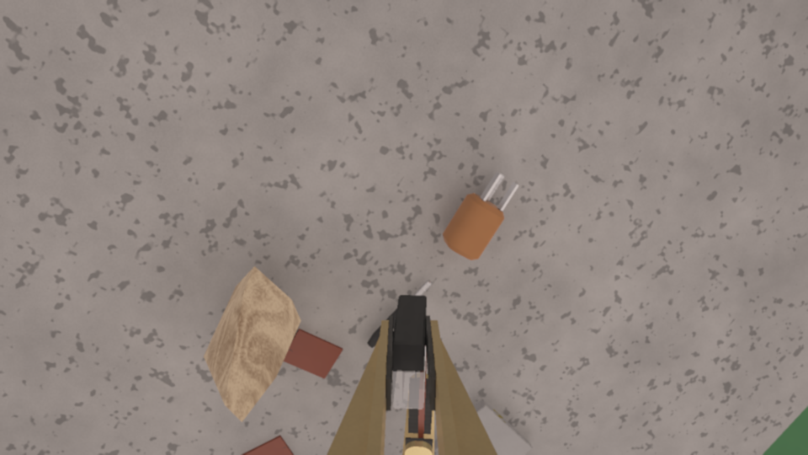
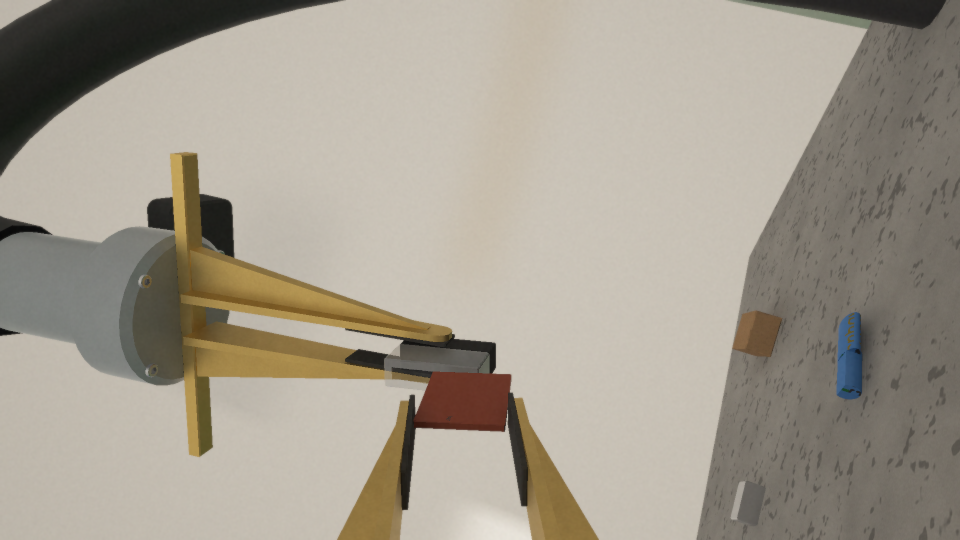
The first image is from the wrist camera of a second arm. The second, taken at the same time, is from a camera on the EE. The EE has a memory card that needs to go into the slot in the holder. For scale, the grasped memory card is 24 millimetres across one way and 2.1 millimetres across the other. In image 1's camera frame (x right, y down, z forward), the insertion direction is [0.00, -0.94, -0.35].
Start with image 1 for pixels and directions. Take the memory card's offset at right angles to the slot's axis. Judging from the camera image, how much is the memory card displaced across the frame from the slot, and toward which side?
4 mm toward the right
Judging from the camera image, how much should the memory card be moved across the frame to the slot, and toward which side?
4 mm toward the left
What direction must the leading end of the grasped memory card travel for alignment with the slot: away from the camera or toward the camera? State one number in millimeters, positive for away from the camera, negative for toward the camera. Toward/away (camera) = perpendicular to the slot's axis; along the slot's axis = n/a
-15
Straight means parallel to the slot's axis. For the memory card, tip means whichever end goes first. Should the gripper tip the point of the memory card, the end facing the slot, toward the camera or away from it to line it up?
Away from it
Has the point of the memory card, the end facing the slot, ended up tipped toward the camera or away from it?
Toward the camera
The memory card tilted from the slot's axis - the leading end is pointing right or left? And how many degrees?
1 degree right
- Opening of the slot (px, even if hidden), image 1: (410, 379)
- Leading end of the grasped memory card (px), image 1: (423, 364)
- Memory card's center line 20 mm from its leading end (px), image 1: (422, 404)
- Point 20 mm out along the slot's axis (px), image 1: (410, 427)
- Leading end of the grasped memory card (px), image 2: (472, 375)
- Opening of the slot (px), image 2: (430, 377)
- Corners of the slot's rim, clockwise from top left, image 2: (392, 367), (469, 375), (469, 387), (392, 379)
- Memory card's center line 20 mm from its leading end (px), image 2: (464, 405)
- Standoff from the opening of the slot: 4 mm
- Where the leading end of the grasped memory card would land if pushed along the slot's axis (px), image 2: (475, 370)
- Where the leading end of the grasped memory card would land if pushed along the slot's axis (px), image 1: (423, 355)
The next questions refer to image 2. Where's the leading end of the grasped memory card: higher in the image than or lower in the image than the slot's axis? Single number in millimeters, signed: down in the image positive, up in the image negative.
-4
